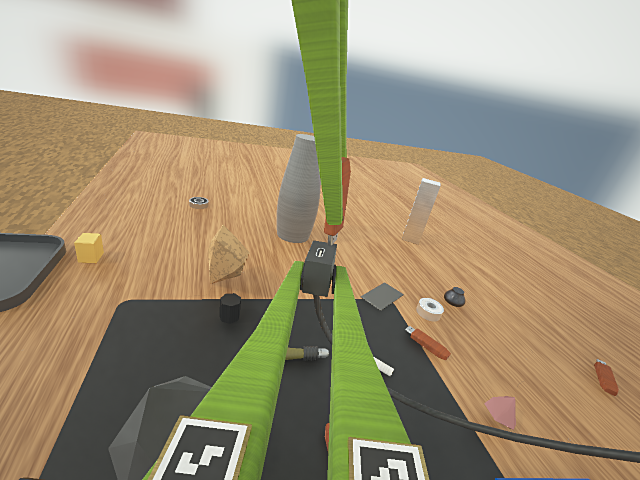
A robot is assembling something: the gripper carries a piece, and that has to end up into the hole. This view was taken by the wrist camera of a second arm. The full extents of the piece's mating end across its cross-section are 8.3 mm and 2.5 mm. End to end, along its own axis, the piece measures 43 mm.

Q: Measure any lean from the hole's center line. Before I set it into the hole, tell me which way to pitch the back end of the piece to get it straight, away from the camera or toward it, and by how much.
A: Away from the camera by 4.5°
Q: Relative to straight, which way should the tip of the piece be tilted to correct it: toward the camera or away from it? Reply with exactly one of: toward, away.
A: toward
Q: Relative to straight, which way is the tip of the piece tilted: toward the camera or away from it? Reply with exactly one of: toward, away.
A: away
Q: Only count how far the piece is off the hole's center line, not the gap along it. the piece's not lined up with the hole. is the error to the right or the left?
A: to the right
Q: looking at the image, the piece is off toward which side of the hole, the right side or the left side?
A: the right side
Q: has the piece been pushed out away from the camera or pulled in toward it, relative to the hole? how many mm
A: pushed out away from the camera, 11 mm
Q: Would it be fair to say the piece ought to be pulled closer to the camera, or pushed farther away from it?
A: pulled
